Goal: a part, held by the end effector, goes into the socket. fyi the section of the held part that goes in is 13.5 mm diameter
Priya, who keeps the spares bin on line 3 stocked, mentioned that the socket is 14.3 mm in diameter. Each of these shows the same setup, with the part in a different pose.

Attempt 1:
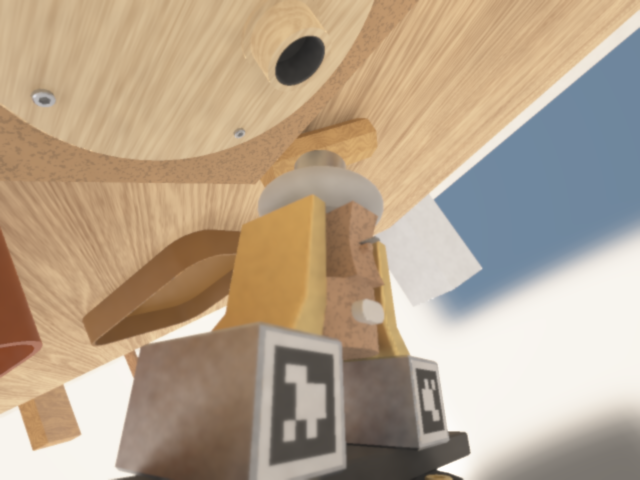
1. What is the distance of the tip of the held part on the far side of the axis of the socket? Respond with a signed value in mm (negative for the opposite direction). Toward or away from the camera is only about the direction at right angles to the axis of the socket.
3.0

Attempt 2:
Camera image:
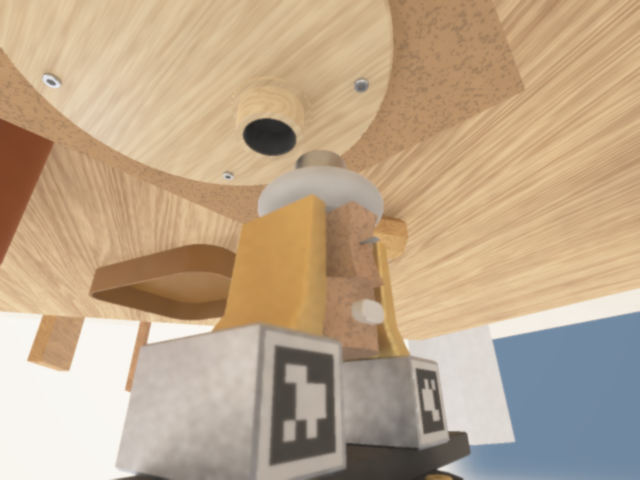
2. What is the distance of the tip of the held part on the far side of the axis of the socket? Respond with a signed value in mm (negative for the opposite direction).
-3.8

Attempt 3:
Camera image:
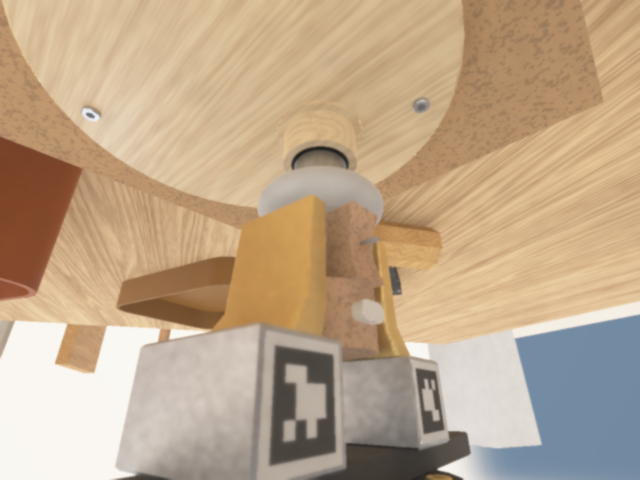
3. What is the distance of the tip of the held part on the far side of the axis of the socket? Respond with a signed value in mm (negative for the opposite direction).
0.0

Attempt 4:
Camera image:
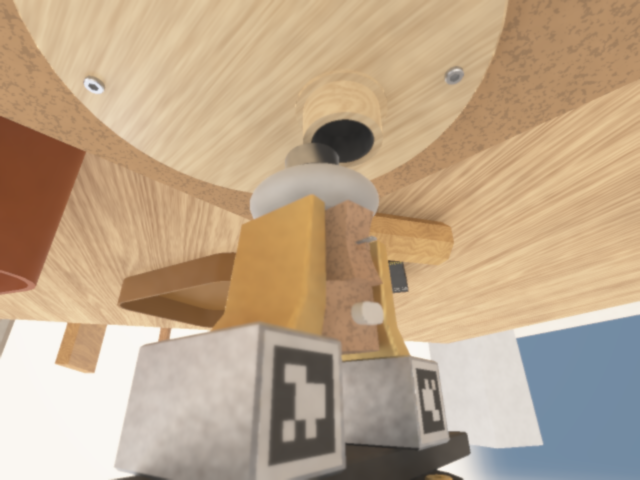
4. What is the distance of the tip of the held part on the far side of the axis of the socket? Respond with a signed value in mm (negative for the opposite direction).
4.5

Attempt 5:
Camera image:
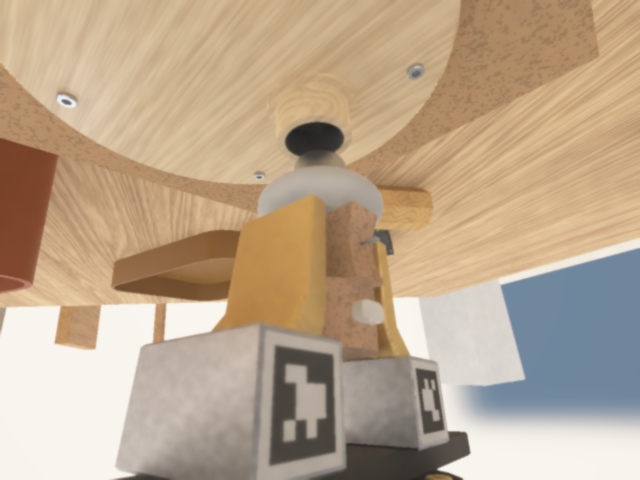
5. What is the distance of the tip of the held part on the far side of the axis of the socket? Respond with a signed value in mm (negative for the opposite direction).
4.1

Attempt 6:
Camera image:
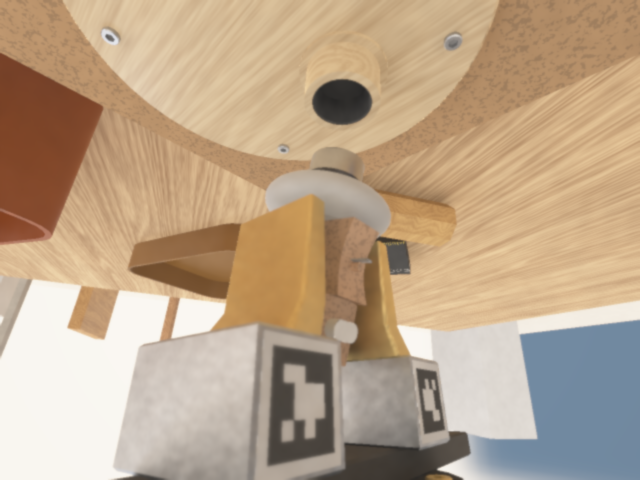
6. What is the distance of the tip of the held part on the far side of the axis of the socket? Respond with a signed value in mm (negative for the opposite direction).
5.6

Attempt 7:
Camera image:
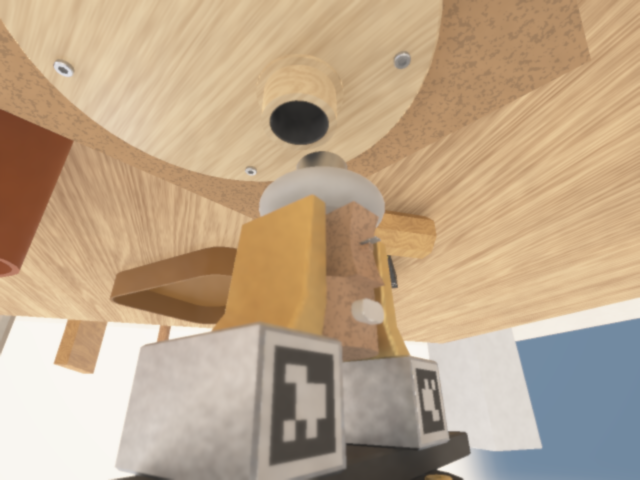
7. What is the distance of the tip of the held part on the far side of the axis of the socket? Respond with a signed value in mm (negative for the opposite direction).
6.9

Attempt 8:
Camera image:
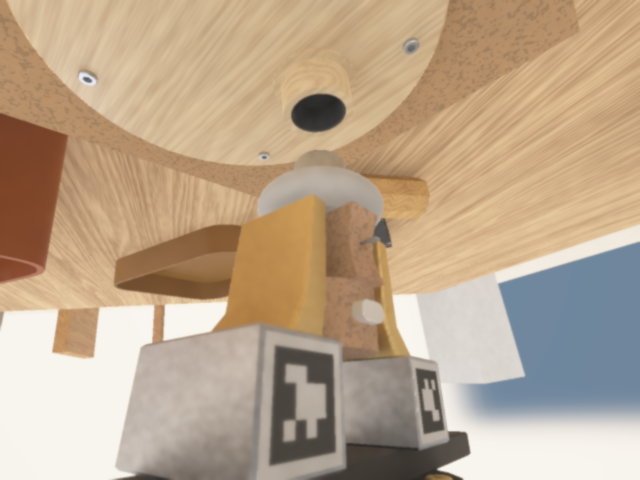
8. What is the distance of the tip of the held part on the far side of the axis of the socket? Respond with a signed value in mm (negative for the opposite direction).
1.3
